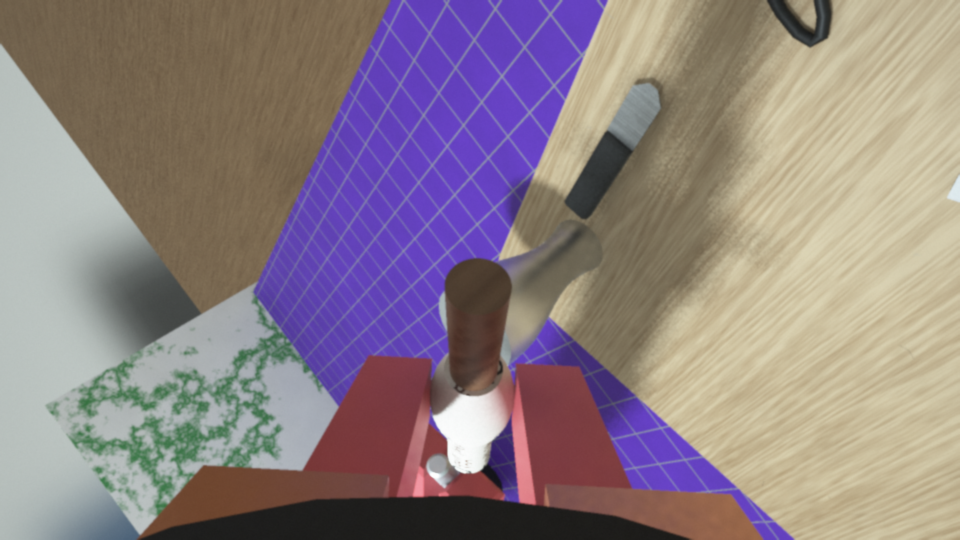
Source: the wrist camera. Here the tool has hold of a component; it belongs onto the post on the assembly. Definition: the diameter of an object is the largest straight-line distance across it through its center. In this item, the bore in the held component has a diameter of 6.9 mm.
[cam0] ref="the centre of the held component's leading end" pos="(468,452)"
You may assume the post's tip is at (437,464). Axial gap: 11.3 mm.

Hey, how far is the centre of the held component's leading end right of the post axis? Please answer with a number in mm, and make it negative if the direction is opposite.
+10.6
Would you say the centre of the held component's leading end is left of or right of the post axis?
right
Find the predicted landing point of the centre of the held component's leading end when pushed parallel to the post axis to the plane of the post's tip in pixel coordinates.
(475,461)
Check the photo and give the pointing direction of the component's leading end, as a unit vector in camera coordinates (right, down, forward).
[-0.03, 0.56, 0.83]
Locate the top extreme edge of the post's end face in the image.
(437,455)
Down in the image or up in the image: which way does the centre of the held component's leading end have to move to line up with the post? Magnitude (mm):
down, 0.5 mm
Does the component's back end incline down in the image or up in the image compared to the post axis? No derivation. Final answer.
up
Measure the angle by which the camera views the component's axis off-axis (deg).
19°
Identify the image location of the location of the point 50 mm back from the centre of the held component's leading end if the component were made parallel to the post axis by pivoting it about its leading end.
(430,395)
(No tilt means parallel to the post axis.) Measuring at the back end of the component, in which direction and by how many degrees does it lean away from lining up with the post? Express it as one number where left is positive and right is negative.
-10°
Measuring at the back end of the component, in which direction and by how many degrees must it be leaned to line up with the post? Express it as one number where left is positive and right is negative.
+10°
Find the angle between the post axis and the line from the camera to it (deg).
16°
